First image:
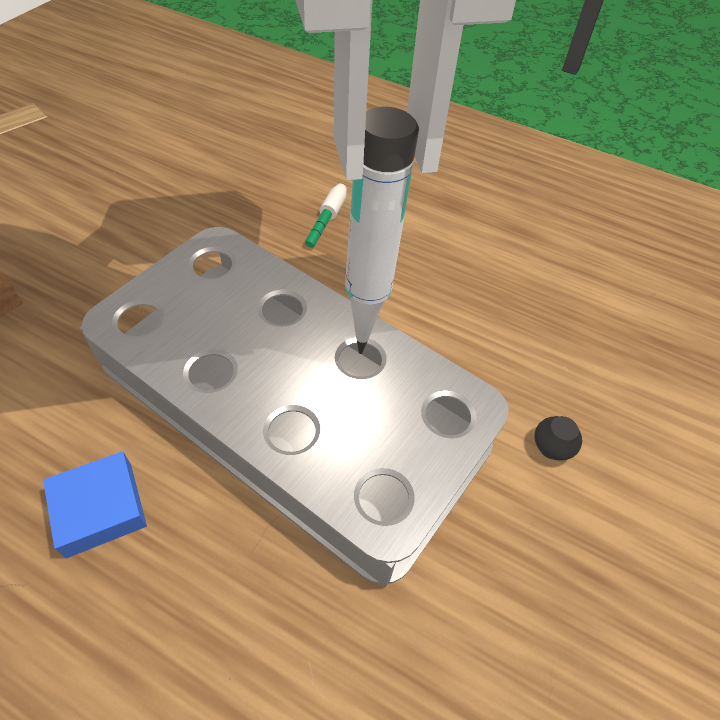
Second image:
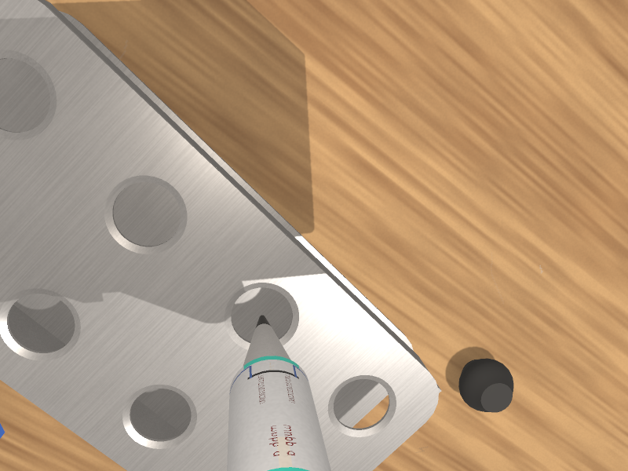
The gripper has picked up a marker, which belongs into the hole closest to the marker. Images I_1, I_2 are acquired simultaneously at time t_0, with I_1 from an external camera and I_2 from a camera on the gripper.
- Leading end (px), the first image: (360, 352)
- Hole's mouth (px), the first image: (360, 357)
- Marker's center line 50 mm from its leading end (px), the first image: (370, 272)
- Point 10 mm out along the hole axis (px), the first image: (361, 344)
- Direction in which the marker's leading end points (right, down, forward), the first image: [-0.07, 0.59, 0.81]
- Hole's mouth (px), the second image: (262, 318)
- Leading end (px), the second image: (262, 317)
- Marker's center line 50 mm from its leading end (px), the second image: (272, 410)
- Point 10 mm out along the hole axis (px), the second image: (262, 331)
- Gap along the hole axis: 2.5 mm
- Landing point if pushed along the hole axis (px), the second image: (262, 314)
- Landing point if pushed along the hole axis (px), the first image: (360, 355)
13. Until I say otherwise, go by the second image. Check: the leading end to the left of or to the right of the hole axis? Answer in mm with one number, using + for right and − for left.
0.1
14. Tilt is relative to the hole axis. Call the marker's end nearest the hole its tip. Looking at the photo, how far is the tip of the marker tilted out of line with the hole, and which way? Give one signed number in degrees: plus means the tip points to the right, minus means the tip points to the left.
-1.6°
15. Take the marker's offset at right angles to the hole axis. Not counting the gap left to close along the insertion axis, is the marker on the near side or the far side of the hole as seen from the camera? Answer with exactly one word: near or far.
near
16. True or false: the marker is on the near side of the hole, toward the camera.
True
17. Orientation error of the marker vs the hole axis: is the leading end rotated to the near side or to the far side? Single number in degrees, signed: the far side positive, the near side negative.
-0.3
